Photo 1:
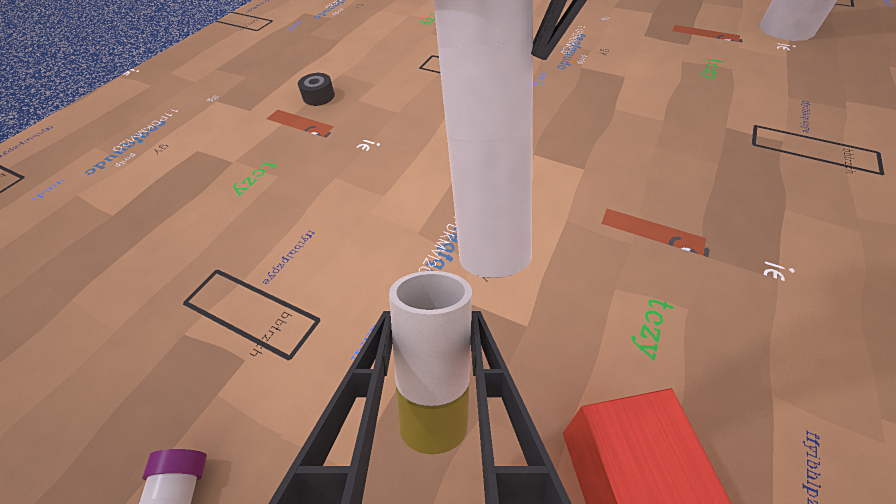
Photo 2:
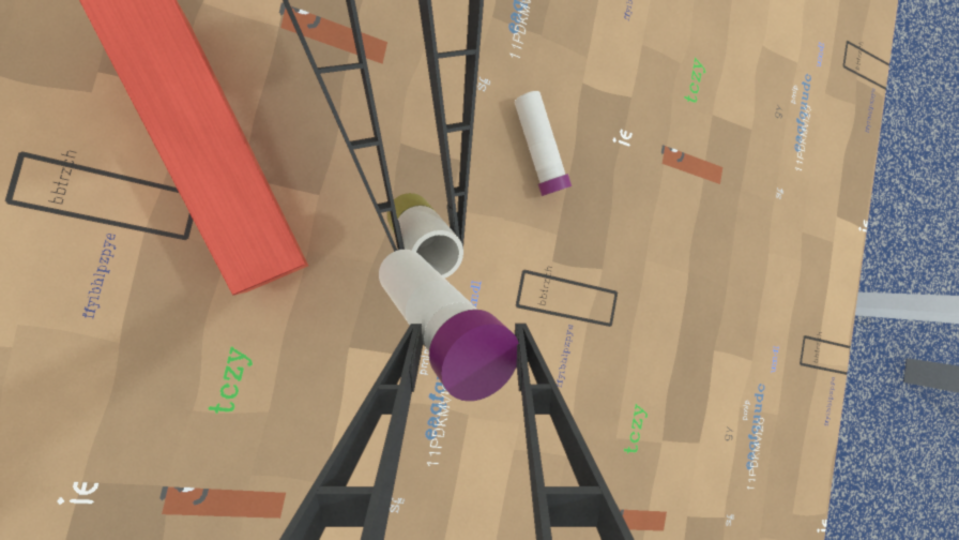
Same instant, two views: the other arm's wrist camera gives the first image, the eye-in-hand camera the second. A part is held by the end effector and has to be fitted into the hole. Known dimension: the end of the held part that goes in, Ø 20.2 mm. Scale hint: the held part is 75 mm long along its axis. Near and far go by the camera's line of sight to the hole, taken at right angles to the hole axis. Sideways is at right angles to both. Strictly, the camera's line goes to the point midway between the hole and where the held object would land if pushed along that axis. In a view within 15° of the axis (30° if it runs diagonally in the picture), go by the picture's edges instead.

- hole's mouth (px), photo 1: [430, 290]
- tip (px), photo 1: [495, 259]
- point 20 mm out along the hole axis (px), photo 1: [429, 229]
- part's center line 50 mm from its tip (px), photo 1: [486, 69]
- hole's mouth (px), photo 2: [437, 256]
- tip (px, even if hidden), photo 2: [402, 271]
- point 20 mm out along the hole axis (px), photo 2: [450, 275]
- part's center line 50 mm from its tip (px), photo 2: [447, 324]
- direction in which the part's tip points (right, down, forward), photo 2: [-0.44, -0.34, 0.83]
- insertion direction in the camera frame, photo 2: [-0.36, -0.44, 0.82]
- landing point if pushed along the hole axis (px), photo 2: [396, 259]
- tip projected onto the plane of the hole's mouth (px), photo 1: [493, 296]
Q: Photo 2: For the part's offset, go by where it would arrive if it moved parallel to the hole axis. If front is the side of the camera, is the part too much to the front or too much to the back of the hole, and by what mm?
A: Too much to the front, 9.0 mm.
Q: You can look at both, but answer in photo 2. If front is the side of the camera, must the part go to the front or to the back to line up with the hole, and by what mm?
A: To the back, 9.0 mm.
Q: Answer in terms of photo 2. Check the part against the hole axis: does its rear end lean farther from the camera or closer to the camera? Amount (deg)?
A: closer, 3 deg
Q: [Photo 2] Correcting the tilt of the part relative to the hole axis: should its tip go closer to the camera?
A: yes
